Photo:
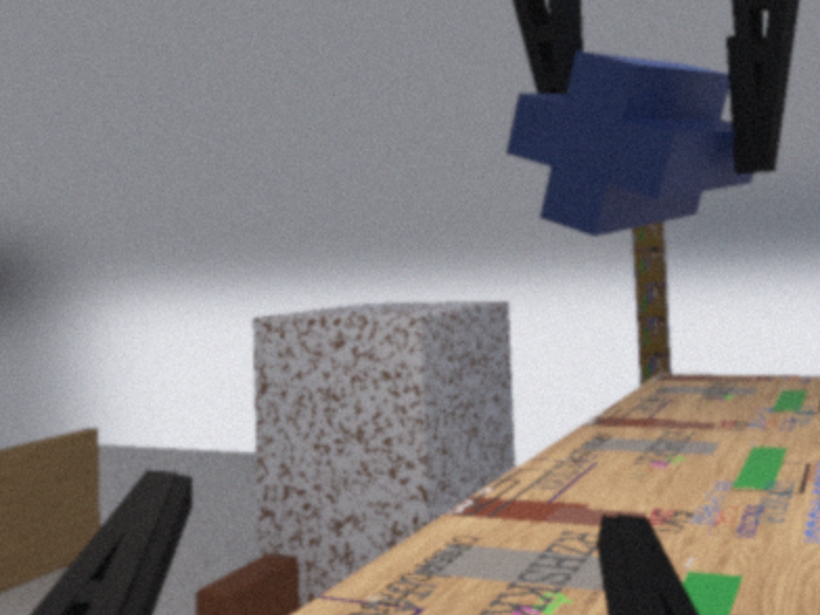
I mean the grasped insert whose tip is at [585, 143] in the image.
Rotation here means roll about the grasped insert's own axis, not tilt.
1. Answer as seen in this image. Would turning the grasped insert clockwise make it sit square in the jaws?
no

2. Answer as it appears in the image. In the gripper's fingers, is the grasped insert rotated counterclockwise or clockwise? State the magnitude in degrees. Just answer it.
clockwise, 19°
